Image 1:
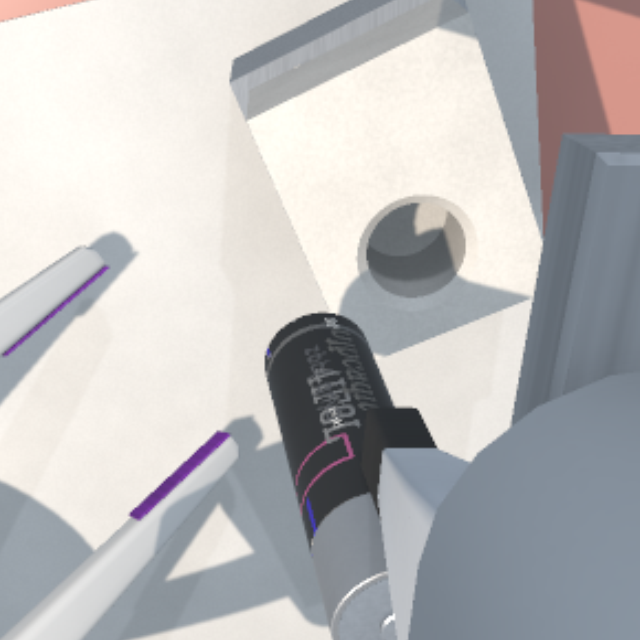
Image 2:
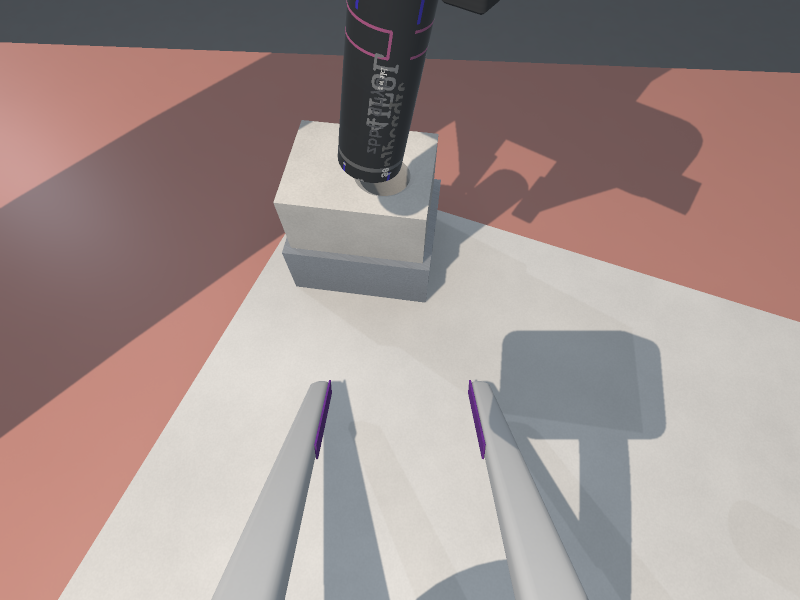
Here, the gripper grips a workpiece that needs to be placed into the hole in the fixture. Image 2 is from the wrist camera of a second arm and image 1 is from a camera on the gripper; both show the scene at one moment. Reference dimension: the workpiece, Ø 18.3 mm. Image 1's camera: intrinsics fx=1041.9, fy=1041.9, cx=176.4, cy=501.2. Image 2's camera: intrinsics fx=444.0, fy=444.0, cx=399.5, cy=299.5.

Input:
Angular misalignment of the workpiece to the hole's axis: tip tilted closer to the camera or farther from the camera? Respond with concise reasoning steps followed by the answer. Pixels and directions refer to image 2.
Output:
Tip at (369,160)
30 mm back along its center line: (384,59)
If it were straight, that would be at (361,62)
The difference has a component of 3.6 px farther from the camera
At about 2.86 px/mm, that's 3.6 / 2.86 = 1.3 mm
Its tail end leans asin(1.3 / 30) = 2° that way, so its tip points closer to the camera
Final answer: Closer
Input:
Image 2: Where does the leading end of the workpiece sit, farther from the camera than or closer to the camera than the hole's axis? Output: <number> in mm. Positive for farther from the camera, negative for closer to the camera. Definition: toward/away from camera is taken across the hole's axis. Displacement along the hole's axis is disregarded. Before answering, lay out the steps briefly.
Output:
Image 2: tip at (369,160), hole at (384,172)
Image 1: tip at (316,358), hole at (417,254)
Let g be the gap along the axis, d the offset away from image 2's camera, and s the offset to the right in image 2
s ≈ -4.5 mm
In image 2 it looks 3.4 mm out along the axis: 0.68 g + 0.73 d + 0.01 s = 3.4
In image 1 it looks -21.8 mm across the axis (right is positive): 0.98 d + 0.22 s = -21.8
Solving: g = 27.9 mm, d = -21.2 mm
Final answer: -21.2
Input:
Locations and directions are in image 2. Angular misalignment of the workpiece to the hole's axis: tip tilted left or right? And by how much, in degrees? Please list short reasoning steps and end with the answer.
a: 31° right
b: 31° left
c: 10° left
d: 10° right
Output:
Tip at (369,160)
30 mm back along its center line: (384,59)
If it were straight, that would be at (361,62)
The difference has a component of 22.4 px right
At about 4.43 px/mm, that's 22.4 / 4.43 = 5.1 mm
Its tail end leans asin(5.1 / 30) = 10° that way, so its tip points left
Final answer: c
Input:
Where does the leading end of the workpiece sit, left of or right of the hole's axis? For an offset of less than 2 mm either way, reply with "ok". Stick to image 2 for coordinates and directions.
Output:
Left
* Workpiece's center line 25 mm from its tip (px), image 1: (343,440)
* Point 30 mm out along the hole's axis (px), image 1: (438,314)
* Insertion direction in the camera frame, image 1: [0.07, -0.53, 0.84]
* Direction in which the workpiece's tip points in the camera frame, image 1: [-0.06, -0.62, 0.78]
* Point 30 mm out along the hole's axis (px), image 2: (381,101)
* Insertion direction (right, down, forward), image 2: [0.00, 0.45, 0.89]
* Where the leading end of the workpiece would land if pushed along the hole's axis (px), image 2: (374,220)
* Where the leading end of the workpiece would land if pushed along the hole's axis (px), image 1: (310,299)
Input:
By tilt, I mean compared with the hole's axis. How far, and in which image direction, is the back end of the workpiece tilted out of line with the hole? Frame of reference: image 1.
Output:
6° to the right
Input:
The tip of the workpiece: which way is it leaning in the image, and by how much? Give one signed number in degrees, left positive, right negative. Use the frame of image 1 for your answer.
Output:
6°
